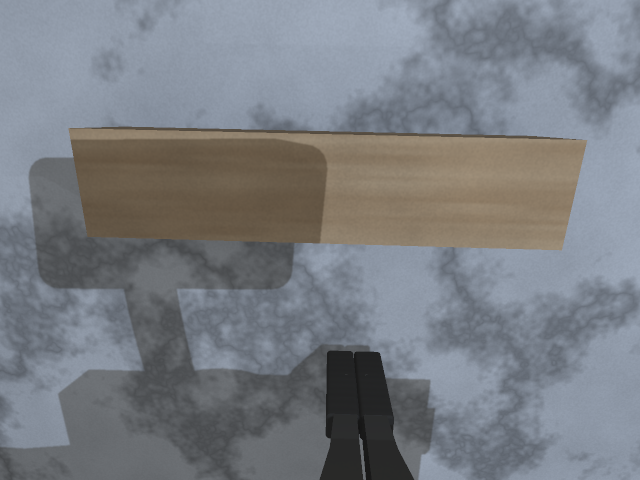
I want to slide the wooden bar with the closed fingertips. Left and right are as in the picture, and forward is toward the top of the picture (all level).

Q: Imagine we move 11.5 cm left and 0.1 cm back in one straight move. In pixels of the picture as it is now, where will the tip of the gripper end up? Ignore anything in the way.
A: (37, 359)

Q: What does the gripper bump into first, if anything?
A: Nothing
